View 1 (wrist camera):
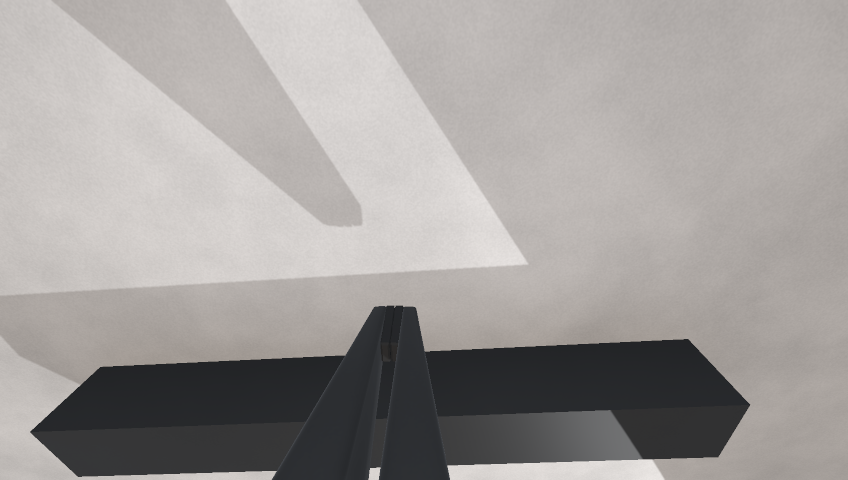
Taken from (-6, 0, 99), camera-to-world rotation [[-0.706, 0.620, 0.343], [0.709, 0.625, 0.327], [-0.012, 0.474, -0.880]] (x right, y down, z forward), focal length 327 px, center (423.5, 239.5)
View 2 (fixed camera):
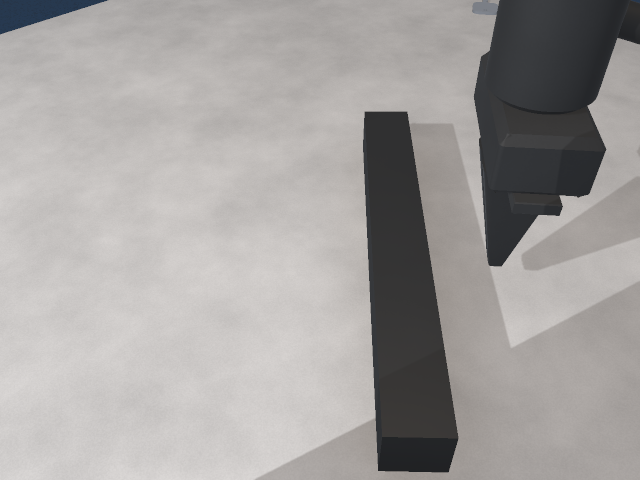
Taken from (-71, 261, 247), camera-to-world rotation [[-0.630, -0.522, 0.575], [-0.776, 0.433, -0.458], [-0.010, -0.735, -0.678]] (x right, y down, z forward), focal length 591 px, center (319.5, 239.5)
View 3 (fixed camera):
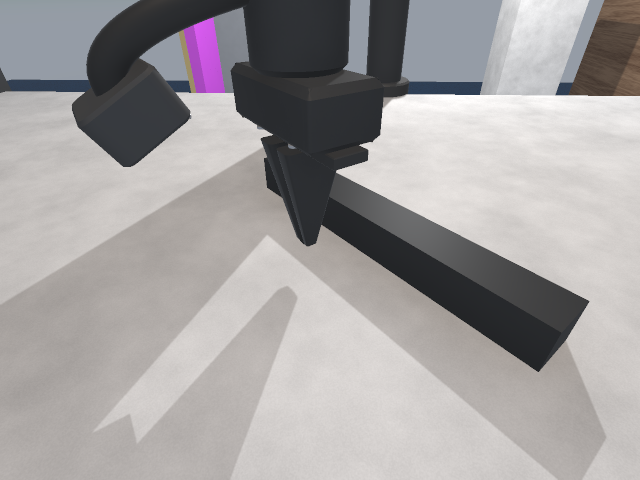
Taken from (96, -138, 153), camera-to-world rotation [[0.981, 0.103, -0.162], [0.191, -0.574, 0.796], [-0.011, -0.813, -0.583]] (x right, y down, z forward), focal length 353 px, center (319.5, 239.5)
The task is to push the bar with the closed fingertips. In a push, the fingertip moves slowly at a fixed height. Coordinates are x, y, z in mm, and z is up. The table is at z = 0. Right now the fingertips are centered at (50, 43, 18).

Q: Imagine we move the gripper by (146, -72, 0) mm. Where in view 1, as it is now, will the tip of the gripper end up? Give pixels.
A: (15, 412)

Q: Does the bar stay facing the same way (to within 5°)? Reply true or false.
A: true
